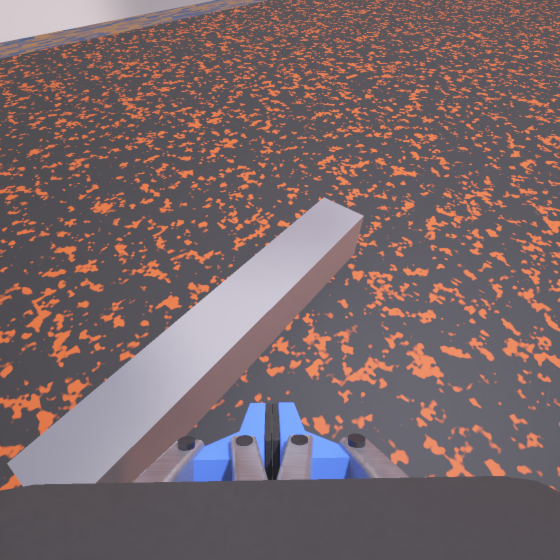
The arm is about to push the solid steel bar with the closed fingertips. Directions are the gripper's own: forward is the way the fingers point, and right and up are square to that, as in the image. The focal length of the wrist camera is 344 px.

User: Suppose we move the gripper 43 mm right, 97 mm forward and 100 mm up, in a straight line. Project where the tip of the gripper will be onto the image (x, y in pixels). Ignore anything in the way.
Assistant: (340, 188)

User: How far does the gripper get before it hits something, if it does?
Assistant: About 57 mm
